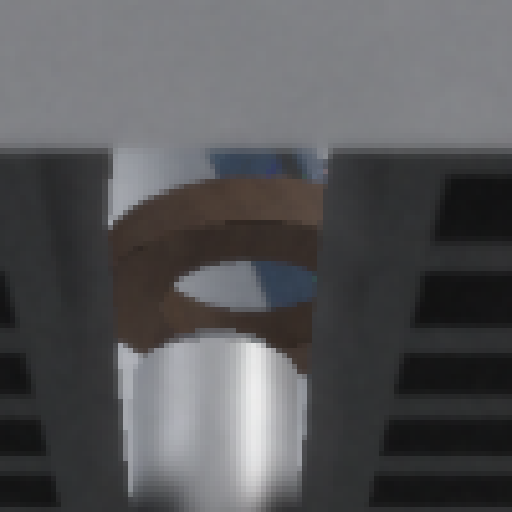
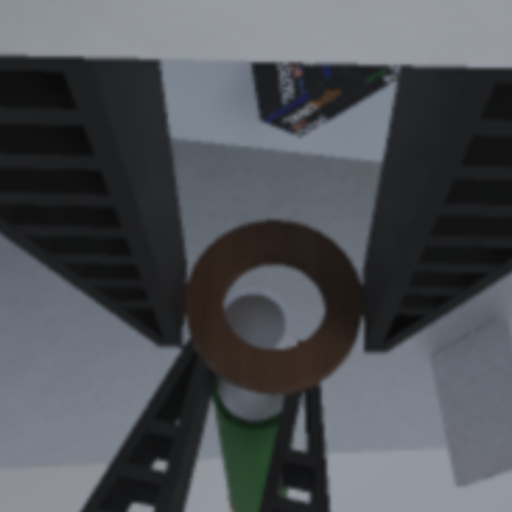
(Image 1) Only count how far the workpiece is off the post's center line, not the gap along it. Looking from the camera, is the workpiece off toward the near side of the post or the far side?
Far side
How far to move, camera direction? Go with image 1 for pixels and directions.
0.8 mm toward the camera.
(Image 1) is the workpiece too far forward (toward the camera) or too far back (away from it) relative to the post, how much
too far back, 0.8 mm
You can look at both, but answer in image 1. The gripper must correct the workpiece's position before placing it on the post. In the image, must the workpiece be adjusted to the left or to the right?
To the left
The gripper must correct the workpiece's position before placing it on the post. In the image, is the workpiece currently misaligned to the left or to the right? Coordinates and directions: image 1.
To the right
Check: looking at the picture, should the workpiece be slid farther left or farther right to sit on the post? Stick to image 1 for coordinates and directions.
Farther left
